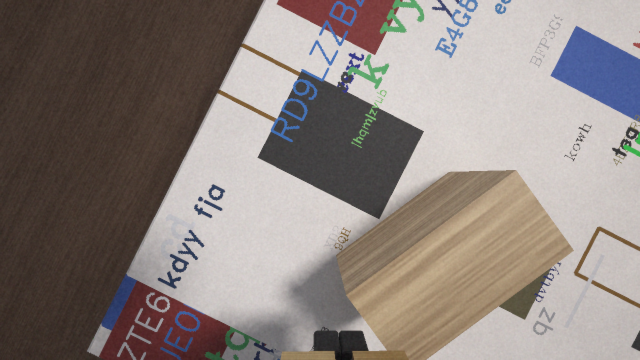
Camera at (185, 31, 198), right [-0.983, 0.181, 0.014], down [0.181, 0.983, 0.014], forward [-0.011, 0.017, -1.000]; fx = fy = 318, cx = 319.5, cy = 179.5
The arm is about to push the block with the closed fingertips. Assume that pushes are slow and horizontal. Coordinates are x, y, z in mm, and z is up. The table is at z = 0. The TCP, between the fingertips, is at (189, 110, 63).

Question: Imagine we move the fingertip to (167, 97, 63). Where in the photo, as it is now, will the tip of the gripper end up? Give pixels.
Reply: (383, 319)

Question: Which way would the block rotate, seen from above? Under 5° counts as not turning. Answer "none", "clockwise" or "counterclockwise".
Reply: none

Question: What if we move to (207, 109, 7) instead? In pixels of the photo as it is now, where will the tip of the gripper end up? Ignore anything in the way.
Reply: (302, 309)

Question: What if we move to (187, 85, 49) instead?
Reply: (332, 290)

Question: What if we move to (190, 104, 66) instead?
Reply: (333, 349)

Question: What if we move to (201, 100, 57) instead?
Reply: (308, 335)

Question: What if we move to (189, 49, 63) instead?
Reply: (313, 220)

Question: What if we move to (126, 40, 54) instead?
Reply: (445, 172)

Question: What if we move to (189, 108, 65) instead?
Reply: (338, 356)
